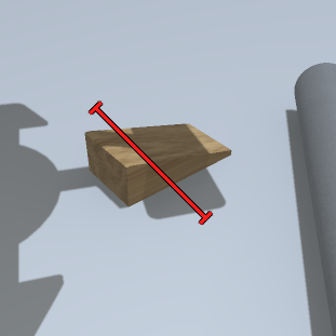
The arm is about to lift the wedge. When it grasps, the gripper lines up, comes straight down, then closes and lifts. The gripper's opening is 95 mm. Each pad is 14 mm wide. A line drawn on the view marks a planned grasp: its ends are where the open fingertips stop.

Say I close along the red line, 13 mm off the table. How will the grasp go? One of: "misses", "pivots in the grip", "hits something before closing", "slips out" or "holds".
holds
